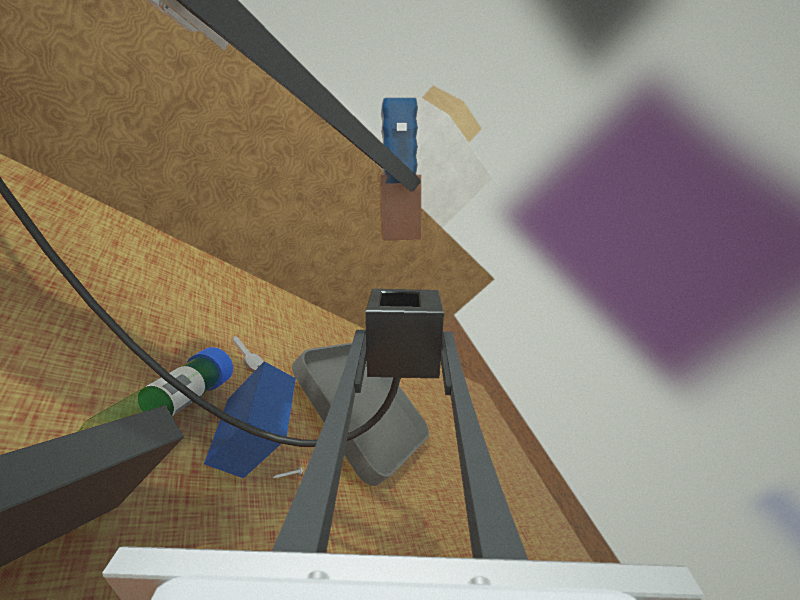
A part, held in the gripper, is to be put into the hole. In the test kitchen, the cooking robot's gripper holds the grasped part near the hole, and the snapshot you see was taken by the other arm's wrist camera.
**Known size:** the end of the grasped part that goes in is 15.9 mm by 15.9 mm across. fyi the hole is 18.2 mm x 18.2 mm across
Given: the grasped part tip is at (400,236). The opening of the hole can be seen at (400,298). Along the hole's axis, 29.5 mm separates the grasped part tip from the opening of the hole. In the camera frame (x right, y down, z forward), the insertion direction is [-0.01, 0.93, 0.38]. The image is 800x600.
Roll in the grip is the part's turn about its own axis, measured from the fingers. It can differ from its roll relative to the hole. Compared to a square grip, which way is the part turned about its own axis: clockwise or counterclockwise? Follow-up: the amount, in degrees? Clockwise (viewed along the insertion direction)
0°
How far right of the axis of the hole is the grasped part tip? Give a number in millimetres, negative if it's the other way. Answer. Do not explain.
-0.3
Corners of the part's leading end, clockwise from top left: (382,234), (414,233), (419,239), (383,240)
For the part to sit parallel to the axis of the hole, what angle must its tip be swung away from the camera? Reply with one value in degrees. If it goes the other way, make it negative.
1
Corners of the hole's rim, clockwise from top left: (382,291), (418,292), (419,306), (379,305)
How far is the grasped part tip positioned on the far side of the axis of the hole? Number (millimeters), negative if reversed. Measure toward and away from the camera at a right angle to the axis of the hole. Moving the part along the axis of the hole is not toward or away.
-1.6
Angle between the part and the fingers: 49°
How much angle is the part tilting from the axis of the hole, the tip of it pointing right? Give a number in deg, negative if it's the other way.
2
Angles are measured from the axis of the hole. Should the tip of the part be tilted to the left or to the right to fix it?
The tip should be tilted to the left.
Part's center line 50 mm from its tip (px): (398,106)
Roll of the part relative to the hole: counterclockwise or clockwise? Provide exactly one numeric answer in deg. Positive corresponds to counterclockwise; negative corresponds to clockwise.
7
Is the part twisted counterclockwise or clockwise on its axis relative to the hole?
Counterclockwise
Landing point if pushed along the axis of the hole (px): (399,299)
